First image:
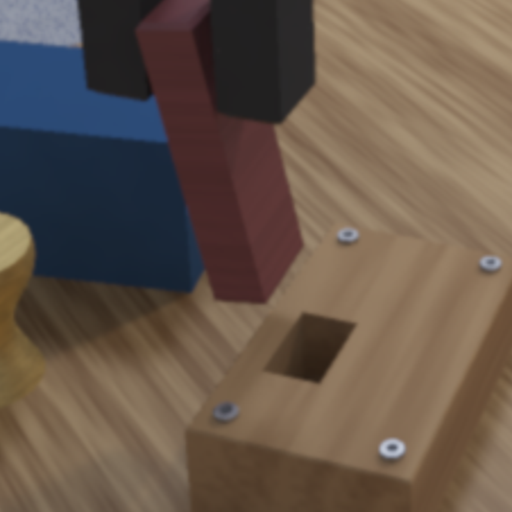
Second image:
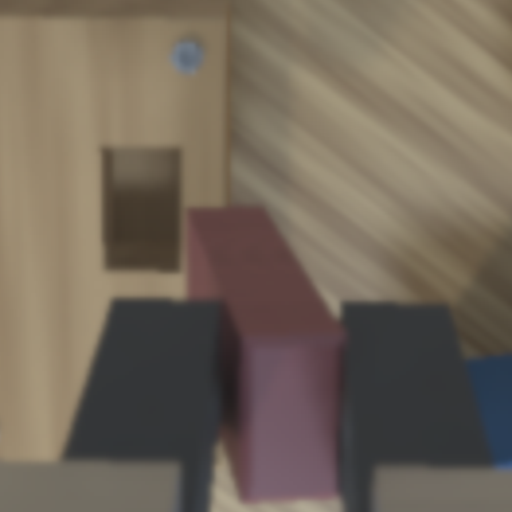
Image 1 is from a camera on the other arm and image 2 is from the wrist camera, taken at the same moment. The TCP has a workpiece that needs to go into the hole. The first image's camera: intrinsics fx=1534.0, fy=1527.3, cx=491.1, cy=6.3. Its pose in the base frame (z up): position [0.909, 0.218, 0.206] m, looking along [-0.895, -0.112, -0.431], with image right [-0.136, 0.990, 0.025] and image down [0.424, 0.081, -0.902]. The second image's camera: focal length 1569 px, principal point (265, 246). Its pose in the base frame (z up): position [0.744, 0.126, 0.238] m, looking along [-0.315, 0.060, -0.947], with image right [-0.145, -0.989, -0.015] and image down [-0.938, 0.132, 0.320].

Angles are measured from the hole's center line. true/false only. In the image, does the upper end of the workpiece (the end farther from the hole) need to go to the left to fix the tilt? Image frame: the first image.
false

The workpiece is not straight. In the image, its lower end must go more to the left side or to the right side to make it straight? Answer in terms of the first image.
left

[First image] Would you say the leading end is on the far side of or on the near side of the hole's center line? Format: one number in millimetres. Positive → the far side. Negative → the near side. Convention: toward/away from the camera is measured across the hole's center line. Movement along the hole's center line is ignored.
10.0

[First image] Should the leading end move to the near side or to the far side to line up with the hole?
near side

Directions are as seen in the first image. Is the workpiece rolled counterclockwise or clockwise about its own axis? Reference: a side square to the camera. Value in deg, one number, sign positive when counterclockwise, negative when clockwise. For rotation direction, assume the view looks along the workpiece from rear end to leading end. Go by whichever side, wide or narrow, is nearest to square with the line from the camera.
-33

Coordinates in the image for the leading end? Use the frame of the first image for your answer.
(261, 276)

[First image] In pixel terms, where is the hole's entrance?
(310, 346)

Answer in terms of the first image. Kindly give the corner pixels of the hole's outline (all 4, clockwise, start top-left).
(302, 311), (357, 323), (319, 384), (261, 371)

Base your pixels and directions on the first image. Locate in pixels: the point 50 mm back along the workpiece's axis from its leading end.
(200, 52)

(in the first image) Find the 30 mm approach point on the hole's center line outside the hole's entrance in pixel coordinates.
(306, 214)

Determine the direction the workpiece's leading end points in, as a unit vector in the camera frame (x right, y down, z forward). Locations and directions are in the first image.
[0.15, 0.88, 0.45]

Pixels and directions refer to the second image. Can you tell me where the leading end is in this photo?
(223, 268)

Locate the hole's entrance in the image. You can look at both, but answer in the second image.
(141, 210)

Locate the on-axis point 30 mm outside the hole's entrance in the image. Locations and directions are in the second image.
(120, 280)

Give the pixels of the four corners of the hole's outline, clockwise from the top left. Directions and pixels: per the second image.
(100, 145), (181, 147), (182, 273), (103, 271)

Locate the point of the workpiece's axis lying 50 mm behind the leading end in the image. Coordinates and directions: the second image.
(278, 388)

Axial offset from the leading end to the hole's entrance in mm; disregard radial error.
9.9 mm

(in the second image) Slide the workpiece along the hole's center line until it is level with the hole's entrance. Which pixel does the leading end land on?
(226, 246)

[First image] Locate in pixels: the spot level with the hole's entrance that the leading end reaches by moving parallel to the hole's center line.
(263, 318)
